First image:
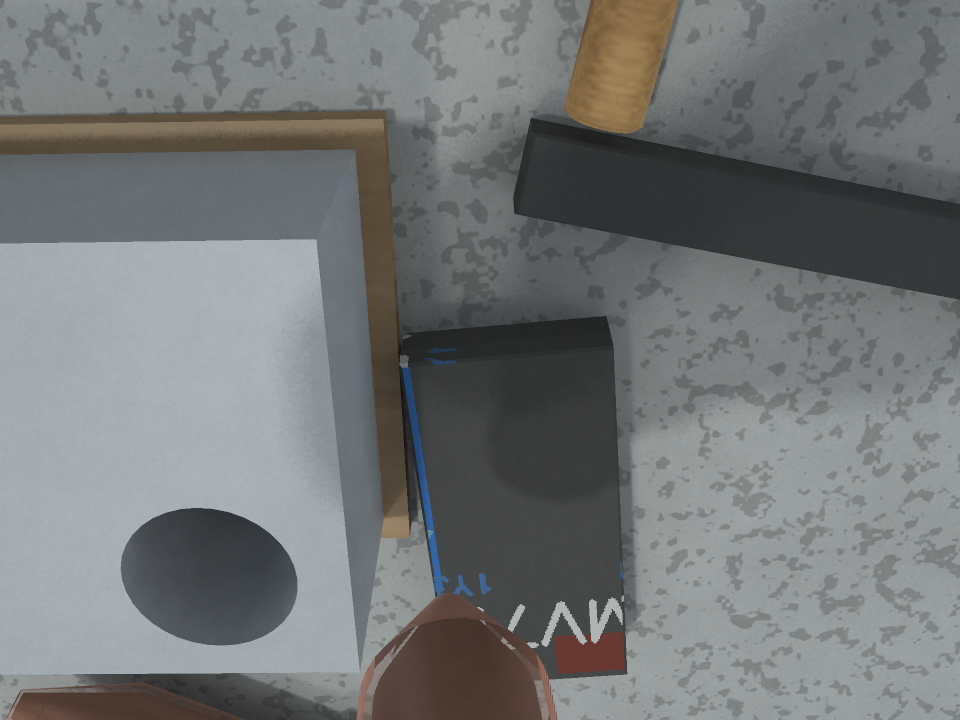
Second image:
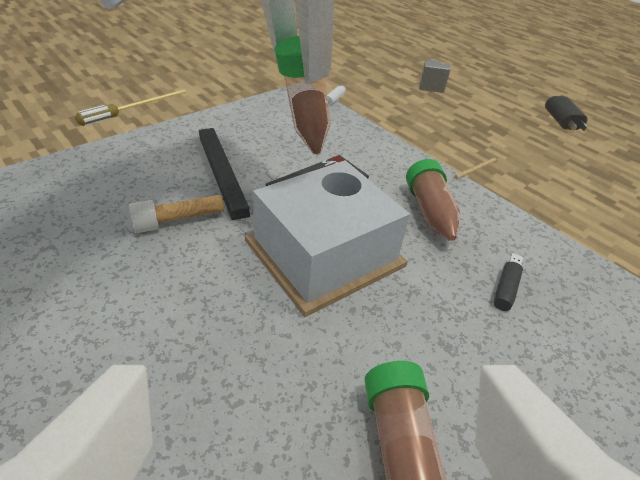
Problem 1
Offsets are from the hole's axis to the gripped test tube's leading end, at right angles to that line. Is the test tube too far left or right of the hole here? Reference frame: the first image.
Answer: right

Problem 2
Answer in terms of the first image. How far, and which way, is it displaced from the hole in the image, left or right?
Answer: 39.6 mm right

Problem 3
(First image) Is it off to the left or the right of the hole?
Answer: right

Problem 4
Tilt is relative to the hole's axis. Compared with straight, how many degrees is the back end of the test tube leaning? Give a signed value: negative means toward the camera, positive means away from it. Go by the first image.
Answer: -11.9°

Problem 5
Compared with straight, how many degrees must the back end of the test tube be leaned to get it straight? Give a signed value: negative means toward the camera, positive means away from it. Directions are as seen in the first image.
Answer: +11.9°

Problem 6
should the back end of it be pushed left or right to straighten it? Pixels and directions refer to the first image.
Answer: left

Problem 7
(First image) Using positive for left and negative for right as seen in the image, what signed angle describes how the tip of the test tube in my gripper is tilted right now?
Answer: 1.7°
